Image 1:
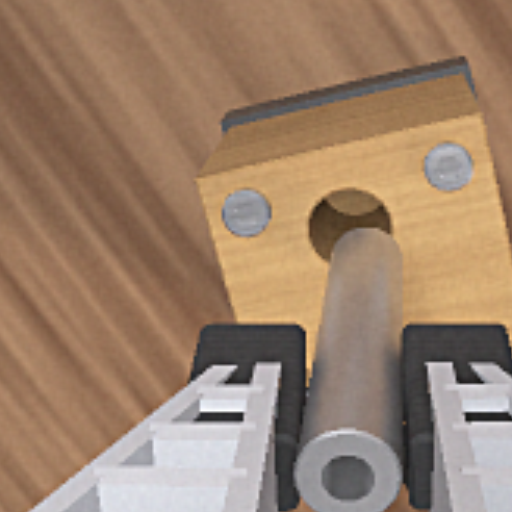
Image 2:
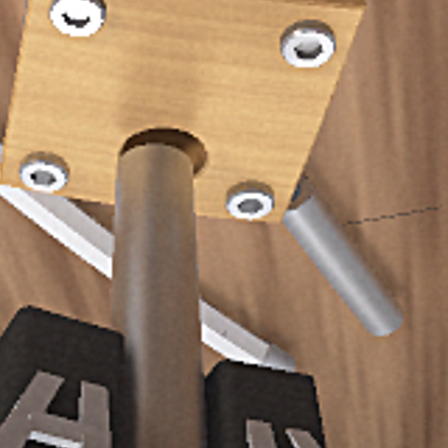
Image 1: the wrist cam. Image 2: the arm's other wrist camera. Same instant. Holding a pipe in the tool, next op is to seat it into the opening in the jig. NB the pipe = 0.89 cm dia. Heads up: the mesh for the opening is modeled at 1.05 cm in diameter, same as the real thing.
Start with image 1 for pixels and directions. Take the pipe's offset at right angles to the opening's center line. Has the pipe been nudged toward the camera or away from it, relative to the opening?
Away from it
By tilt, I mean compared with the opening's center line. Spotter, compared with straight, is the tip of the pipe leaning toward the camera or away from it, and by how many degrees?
Toward the camera, 2.7°
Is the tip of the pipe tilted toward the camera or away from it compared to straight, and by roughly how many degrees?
Toward the camera, 2.7°
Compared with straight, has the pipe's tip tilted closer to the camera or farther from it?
Closer to the camera.
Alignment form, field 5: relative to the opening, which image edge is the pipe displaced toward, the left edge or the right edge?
Right edge
